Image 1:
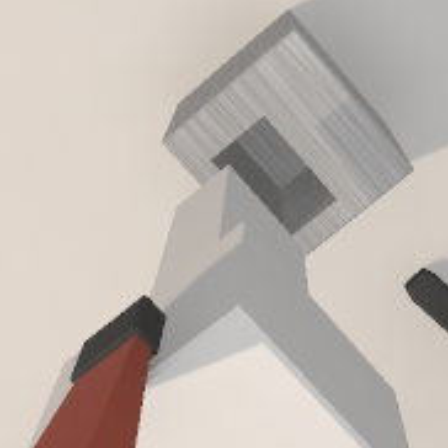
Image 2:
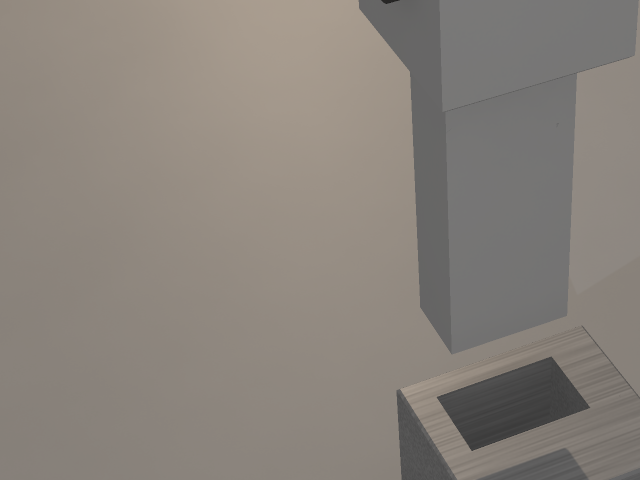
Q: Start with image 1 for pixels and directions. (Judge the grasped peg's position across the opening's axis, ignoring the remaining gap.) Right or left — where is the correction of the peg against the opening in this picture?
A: Right
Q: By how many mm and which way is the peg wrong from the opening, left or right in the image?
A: 11 mm left
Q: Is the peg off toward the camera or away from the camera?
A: away from the camera
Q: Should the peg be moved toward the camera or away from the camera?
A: toward the camera
